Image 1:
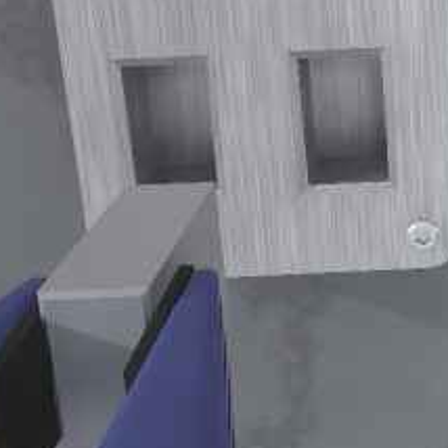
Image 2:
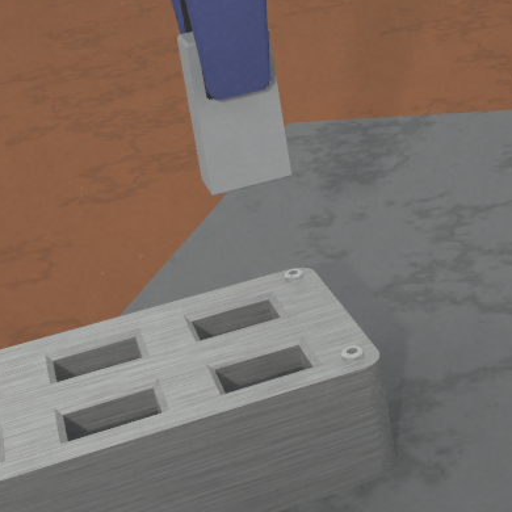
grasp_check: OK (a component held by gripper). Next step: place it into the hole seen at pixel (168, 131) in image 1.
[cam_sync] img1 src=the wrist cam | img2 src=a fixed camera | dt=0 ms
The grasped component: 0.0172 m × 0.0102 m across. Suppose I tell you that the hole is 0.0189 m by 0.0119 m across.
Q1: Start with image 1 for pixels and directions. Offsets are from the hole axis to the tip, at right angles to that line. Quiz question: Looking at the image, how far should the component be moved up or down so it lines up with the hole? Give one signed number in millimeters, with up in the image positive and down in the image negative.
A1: +4.5 mm
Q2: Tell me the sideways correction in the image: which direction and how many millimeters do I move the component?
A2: Left, 8.5 mm
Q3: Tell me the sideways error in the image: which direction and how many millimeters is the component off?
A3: Right, 8.5 mm
